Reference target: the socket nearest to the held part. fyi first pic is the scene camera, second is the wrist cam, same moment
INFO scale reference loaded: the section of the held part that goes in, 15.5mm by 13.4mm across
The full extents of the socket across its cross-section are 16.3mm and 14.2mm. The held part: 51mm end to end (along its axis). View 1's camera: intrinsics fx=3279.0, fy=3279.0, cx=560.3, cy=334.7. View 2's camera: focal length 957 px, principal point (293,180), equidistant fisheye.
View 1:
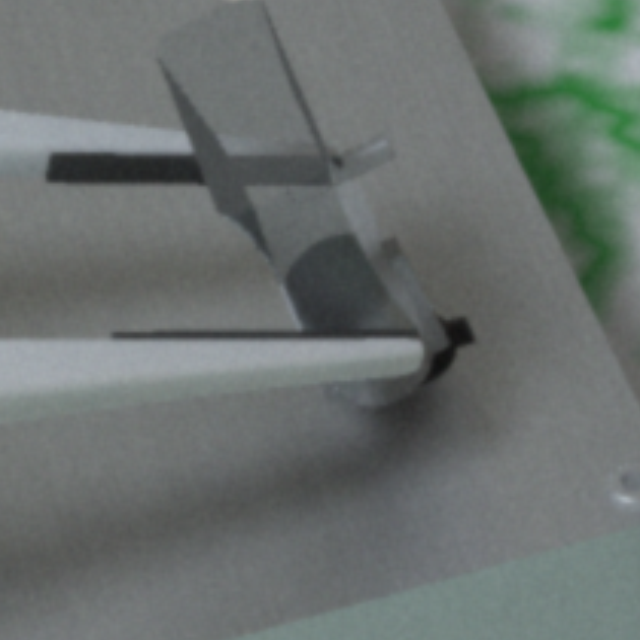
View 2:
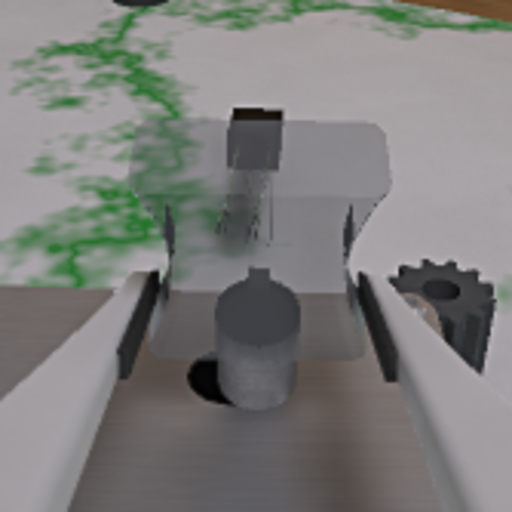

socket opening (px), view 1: (400,347)
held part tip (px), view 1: (384,366)
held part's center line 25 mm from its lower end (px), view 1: (317,244)
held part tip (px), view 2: (257,379)
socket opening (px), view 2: (230,376)
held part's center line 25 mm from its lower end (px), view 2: (258,285)
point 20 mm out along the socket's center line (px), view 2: (230,281)
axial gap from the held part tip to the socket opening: 2.3 mm
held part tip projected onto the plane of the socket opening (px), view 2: (257,389)
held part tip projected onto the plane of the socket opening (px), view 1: (385,378)
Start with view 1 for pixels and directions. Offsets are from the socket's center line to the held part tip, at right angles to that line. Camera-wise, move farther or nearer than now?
Farther
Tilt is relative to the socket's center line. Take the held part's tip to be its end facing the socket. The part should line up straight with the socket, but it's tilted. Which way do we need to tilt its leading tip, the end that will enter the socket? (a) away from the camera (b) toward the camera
b
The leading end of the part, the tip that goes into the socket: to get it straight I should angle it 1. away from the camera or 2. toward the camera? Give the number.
2
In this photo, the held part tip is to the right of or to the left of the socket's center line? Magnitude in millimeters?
2.2 mm left
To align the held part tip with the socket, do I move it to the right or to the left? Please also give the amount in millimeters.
2.2 mm right
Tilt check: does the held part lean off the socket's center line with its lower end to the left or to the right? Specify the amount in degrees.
16° right
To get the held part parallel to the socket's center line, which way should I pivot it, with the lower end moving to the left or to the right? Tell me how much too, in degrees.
16° left
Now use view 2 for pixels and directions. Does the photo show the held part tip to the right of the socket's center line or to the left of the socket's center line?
right
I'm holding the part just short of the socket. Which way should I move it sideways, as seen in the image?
Left.
